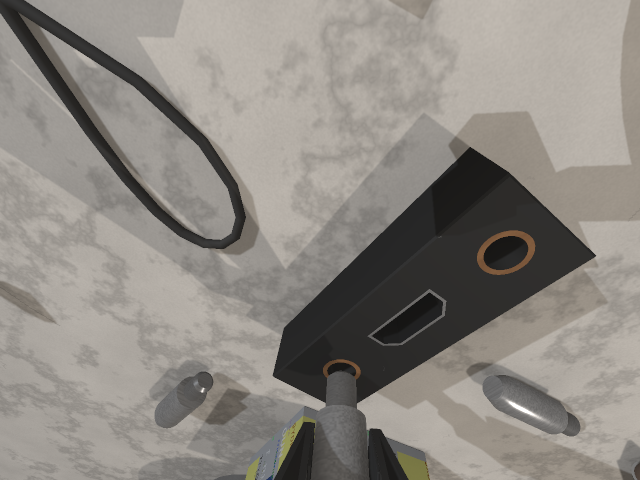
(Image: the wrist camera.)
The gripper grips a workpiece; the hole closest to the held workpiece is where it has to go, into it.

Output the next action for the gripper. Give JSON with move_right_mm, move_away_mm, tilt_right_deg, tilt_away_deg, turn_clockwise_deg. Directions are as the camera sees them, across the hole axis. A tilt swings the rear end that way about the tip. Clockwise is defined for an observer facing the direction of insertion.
{"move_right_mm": 0.0, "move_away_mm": -0.1, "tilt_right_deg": 0, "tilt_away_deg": 0, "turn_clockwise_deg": 0}
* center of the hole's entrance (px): (341, 371)
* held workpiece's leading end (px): (341, 376)
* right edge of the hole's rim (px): (356, 372)
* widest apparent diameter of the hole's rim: 29 px
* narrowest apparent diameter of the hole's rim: 18 px
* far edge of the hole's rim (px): (341, 380)
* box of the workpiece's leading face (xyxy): [331, 370, 351, 382]
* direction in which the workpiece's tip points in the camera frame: [0.08, -0.52, 0.85]
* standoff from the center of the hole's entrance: 2 mm
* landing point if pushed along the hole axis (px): (341, 371)
